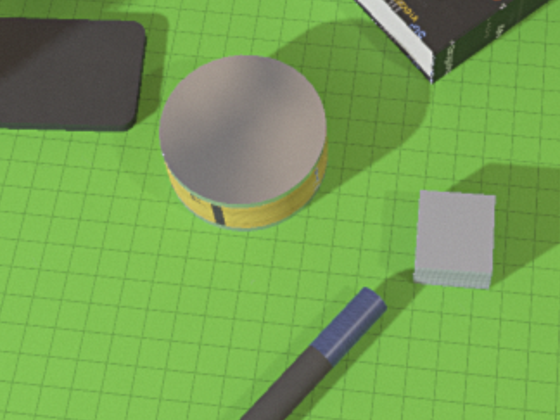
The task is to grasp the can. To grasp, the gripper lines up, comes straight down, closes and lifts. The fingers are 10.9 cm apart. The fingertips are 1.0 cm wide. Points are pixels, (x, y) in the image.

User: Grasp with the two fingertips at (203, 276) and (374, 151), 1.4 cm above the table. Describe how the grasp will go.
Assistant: A finger catches its edge, and pushes it aside.
